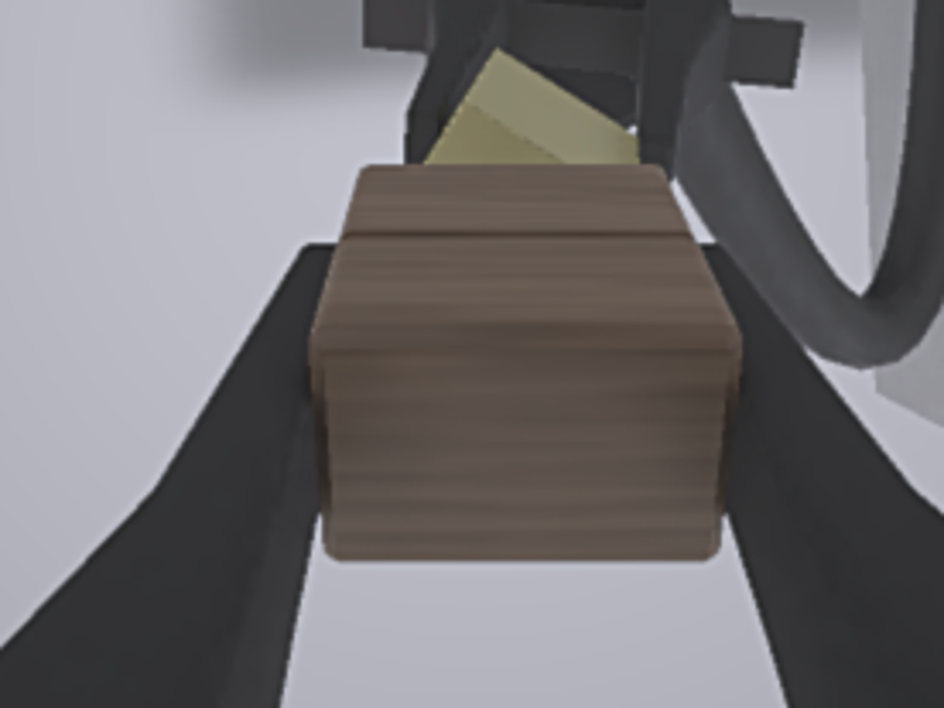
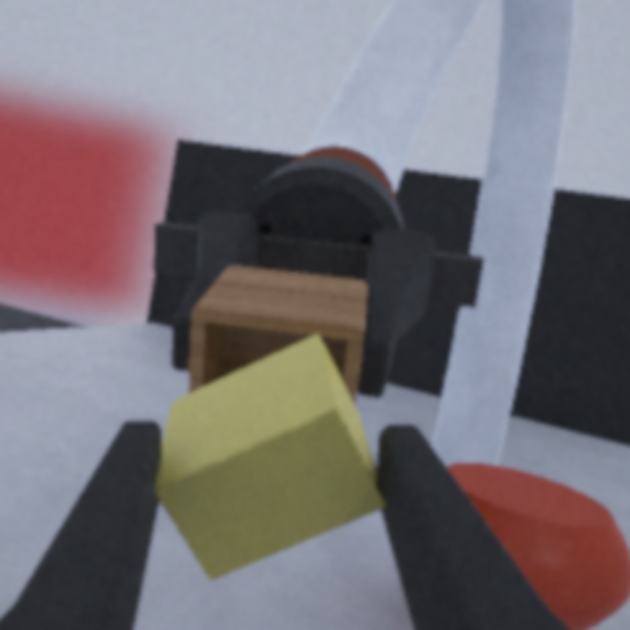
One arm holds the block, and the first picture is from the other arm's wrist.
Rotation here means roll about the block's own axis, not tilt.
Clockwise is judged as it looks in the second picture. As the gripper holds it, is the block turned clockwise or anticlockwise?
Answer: anticlockwise

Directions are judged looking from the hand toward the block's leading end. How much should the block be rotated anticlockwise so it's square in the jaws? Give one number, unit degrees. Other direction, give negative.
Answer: -28

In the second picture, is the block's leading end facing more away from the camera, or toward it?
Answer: away

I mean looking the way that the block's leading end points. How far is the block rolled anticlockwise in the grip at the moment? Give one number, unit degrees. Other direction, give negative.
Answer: +28
